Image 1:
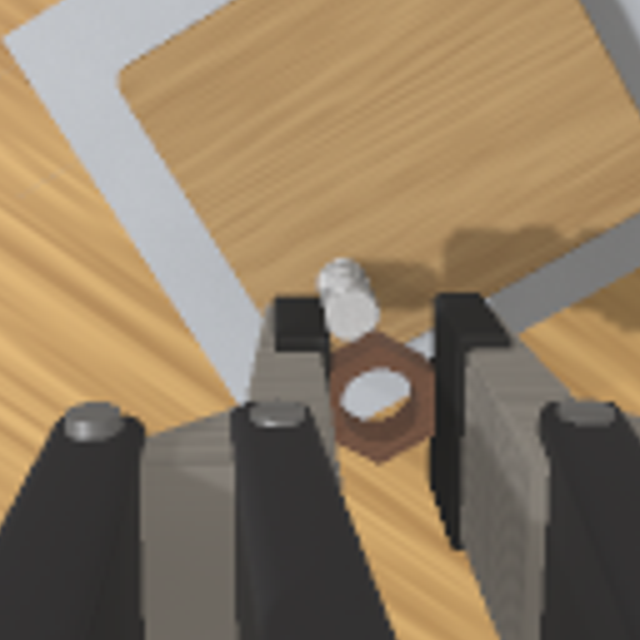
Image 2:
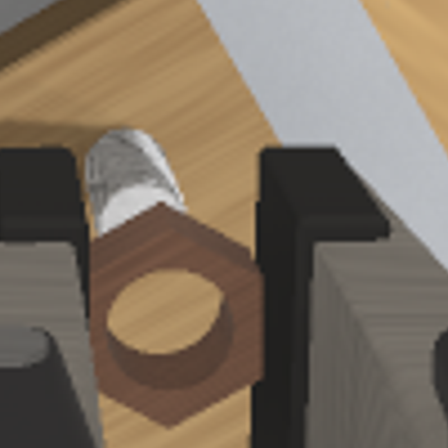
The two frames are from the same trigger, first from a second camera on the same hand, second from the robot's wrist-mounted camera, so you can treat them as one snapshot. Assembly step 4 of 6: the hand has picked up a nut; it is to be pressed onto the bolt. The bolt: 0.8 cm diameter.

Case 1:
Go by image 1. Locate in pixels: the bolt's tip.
(351,315)
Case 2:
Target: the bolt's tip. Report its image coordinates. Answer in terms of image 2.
(142,226)
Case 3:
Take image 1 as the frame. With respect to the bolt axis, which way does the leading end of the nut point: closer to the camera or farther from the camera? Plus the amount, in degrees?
0 deg
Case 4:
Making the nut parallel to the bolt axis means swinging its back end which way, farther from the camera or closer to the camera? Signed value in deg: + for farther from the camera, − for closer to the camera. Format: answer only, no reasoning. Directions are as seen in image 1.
0
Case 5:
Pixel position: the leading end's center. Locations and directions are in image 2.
(160,296)
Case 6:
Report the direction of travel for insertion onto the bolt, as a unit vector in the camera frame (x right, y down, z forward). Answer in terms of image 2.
[0.01, -0.23, 0.97]
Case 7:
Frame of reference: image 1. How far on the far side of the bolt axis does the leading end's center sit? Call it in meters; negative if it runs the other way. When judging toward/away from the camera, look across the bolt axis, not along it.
0.0023
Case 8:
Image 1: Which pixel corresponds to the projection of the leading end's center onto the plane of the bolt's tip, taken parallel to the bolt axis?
(357,330)
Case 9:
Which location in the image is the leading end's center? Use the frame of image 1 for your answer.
(373,385)
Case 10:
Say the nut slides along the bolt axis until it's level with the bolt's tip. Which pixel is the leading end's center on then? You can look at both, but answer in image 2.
(133,202)
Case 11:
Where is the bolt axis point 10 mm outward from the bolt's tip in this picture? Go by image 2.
(154,266)
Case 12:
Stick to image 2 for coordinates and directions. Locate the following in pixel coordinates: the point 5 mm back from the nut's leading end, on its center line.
(167,321)
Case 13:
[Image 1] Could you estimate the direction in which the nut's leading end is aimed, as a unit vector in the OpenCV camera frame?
[0.00, -0.22, 0.97]
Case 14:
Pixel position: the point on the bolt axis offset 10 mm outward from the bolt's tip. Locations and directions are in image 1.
(358,337)
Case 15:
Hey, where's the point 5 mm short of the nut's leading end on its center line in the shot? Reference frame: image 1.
(378,400)
